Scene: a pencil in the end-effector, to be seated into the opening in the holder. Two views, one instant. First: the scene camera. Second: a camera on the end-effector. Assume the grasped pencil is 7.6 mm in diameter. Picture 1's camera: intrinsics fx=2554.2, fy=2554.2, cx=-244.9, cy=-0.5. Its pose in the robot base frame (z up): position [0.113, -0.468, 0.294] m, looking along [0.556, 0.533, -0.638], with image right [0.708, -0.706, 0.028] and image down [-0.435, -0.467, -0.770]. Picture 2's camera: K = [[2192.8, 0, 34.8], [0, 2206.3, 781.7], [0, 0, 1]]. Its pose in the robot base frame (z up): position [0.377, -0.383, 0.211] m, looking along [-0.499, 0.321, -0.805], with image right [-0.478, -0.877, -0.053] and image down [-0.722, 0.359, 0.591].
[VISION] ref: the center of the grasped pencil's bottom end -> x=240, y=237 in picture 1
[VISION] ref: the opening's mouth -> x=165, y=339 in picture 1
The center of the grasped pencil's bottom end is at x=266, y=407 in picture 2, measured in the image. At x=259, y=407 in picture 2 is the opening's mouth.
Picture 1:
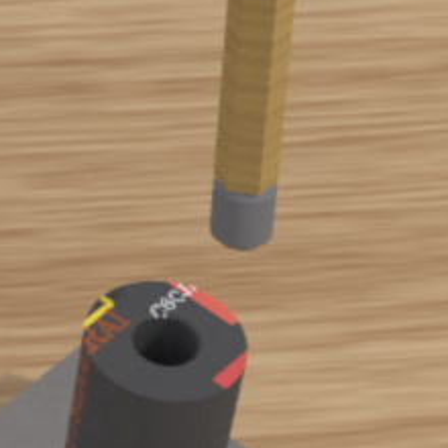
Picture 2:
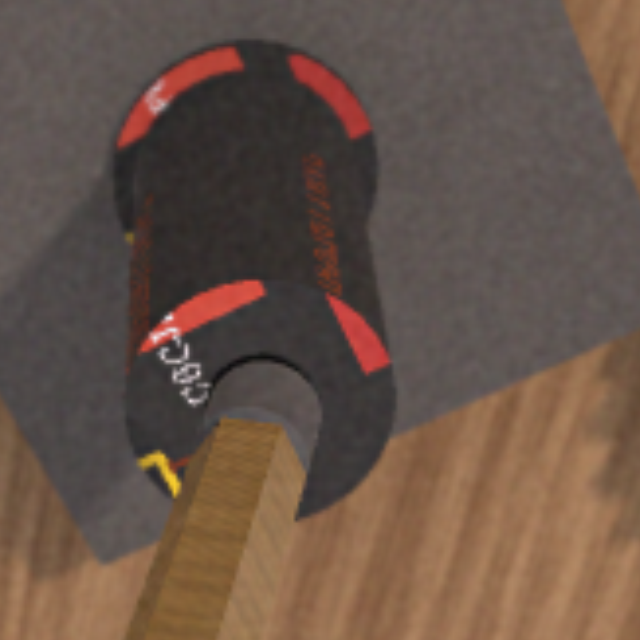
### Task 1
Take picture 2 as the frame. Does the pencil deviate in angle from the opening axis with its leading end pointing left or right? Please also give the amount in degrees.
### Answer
Right, 10°
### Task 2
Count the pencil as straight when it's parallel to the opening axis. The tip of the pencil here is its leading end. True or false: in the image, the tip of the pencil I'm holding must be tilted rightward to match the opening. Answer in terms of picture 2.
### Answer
False
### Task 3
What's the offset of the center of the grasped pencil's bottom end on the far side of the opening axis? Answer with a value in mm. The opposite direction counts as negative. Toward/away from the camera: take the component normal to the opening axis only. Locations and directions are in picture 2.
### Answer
-8
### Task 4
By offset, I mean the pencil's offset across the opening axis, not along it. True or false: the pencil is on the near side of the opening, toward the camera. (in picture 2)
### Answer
True
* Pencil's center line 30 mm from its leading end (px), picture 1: x=258, y=24
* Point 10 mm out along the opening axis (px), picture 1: x=176, y=283
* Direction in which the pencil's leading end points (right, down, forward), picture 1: [0.02, 0.87, 0.50]
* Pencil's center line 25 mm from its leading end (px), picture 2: x=205, y=598
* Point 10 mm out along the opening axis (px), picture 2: x=263, y=471
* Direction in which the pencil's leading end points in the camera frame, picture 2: [0.23, -0.58, 0.78]
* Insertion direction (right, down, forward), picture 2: [0.05, -0.59, 0.80]
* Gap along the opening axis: 16 mm
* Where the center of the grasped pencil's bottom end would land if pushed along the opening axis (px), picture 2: x=260, y=309
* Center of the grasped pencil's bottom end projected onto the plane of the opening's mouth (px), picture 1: x=221, y=325
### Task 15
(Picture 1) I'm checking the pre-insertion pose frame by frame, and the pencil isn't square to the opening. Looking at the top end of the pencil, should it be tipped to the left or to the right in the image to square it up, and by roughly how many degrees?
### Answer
To the right, about 5°
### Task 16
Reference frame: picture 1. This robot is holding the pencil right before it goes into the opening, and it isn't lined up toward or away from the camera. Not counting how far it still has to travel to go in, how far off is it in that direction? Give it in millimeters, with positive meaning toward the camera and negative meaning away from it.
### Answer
-5 mm
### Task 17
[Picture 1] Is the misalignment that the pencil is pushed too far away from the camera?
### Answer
Yes
